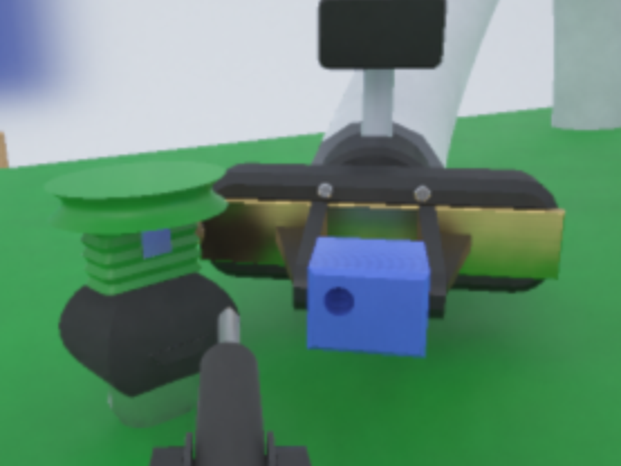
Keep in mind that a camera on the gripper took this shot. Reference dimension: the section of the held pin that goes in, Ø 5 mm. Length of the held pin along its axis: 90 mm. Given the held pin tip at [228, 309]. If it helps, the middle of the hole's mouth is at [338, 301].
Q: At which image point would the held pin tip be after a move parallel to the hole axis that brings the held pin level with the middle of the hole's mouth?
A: [230, 306]

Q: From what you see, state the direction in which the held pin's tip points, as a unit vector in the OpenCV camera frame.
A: [0.02, -0.25, 0.97]

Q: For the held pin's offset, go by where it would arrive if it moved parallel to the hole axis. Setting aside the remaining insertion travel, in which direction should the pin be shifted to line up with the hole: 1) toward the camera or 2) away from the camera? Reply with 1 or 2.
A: 1

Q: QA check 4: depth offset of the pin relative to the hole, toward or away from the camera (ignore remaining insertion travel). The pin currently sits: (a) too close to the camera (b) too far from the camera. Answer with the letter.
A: b

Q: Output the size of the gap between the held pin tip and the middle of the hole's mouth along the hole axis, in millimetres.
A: 2.0 mm

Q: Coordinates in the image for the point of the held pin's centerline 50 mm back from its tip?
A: [229, 404]

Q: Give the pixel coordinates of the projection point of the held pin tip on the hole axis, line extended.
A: [338, 304]

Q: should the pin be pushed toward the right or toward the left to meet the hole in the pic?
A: toward the right

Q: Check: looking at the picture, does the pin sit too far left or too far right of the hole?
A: Too far left

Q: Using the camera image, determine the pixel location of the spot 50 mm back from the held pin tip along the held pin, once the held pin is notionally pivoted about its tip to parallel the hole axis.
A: [177, 398]

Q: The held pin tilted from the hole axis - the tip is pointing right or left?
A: Left

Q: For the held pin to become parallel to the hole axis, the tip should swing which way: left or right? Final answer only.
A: Right
